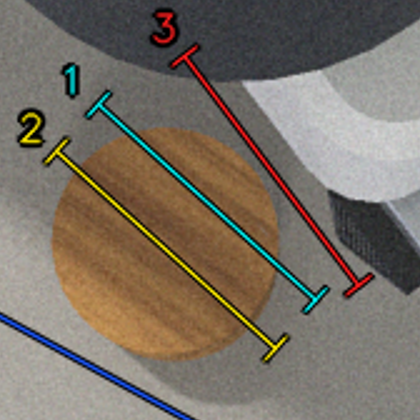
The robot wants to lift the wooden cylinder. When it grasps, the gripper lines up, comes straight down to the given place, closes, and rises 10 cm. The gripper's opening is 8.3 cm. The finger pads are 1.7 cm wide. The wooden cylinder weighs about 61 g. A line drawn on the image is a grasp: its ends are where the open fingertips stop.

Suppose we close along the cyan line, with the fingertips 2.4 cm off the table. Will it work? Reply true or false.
true
